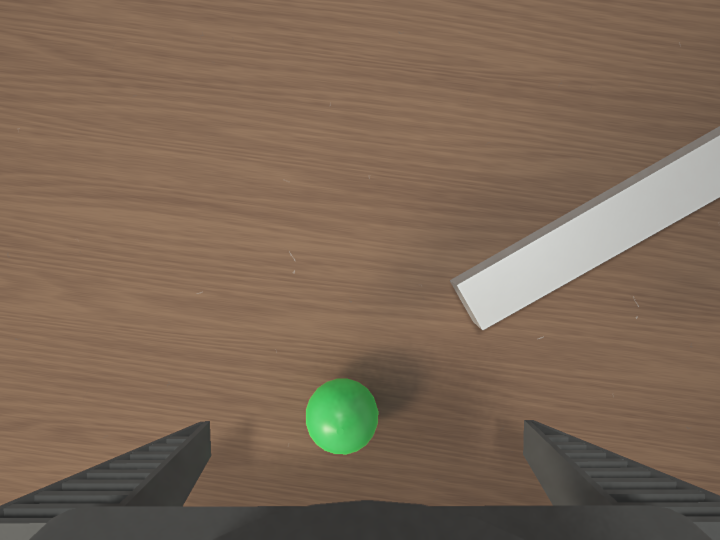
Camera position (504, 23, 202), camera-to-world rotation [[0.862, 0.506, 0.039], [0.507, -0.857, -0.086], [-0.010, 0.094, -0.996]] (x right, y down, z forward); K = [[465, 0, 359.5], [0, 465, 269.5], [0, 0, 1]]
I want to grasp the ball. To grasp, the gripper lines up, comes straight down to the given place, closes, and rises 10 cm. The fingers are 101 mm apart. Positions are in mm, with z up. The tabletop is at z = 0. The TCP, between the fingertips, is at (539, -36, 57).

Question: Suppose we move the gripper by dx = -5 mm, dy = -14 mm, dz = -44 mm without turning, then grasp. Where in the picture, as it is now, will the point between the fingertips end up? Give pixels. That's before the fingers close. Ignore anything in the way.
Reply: (337, 413)

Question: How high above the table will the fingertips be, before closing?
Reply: 14 mm

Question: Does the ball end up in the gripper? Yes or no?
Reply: Yes
